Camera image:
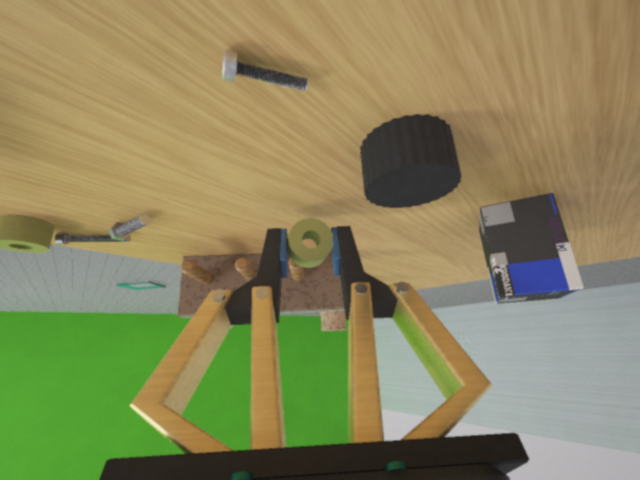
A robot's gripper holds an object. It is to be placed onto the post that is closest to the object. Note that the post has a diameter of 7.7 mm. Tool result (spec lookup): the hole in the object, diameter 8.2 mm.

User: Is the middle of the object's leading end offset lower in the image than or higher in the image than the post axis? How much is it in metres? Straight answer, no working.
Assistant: 0.0004 m higher

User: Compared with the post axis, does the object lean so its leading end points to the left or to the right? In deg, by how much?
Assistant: 8 degrees left

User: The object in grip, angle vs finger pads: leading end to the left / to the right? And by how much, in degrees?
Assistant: 8 degrees left

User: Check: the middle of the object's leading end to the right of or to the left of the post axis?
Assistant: Right

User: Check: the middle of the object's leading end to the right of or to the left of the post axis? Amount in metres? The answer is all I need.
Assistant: 0.0072 m right
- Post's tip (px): (295, 262)
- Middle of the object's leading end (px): (308, 247)
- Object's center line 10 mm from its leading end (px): (310, 240)
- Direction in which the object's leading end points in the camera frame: [-0.17, 0.32, 0.93]
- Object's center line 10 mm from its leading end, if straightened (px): (307, 240)
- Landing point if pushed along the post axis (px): (308, 261)
